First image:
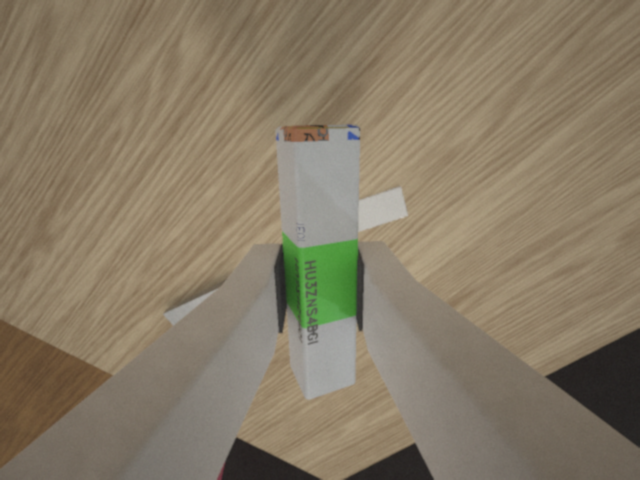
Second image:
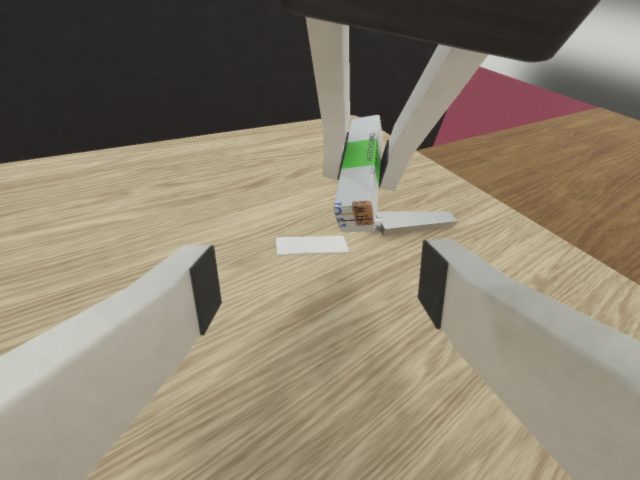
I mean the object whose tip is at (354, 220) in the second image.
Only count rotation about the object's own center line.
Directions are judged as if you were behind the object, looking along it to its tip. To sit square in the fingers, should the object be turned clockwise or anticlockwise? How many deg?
Anticlockwise, 21.5°
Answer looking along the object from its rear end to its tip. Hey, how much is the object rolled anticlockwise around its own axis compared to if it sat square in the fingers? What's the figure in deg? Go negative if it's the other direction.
-21.5
